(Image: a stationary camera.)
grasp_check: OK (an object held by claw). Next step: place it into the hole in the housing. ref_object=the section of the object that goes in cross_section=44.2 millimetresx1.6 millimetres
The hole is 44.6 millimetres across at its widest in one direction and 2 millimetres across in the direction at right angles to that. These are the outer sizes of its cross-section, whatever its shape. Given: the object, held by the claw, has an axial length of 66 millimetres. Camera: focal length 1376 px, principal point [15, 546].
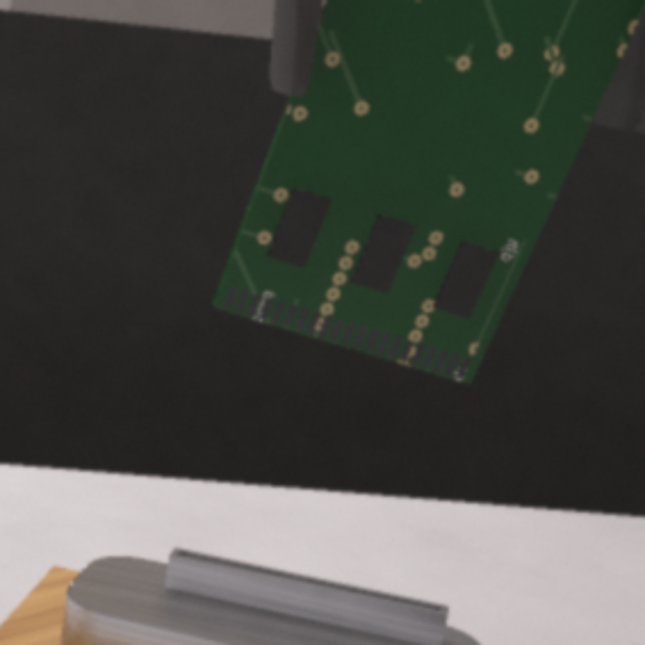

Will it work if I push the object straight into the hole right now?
No. Swing the object's tail end 11.6° left, pivoting on its bottom. Roll it 21.2° clockwise, as seen from its tail end. Shift the object 1.5 mm right. Then push it straight in.
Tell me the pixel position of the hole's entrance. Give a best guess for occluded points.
[306, 580]
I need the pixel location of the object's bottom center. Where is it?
[342, 344]
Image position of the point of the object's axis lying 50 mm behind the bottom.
[476, 24]
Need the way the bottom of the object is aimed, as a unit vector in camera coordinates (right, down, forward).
[-0.29, 0.87, 0.40]
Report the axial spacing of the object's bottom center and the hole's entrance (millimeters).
40.6 mm
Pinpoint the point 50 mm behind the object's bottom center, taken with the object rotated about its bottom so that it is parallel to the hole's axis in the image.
[407, 9]
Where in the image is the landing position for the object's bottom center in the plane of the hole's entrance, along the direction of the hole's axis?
[297, 578]
